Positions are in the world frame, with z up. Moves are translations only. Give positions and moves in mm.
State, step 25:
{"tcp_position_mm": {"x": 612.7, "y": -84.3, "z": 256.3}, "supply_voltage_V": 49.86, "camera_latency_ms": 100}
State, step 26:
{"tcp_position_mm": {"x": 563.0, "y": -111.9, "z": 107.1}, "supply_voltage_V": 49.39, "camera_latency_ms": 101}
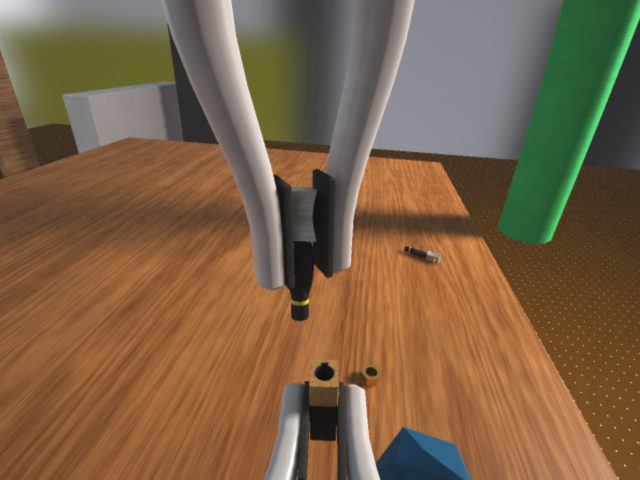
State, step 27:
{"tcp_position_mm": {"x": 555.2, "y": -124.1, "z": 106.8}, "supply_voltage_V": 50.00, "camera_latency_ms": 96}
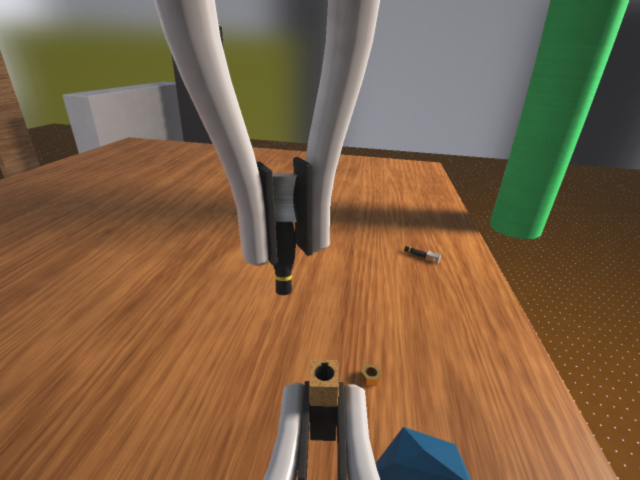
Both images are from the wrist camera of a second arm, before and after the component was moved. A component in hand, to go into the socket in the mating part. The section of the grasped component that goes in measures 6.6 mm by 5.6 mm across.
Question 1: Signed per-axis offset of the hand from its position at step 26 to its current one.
{"x": -7.8, "y": -12.2, "z": -0.3}
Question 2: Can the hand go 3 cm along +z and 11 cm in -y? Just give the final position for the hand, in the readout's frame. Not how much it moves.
{"x": 555.2, "y": -234.1, "z": 136.8}
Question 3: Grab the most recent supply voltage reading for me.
50.00 V
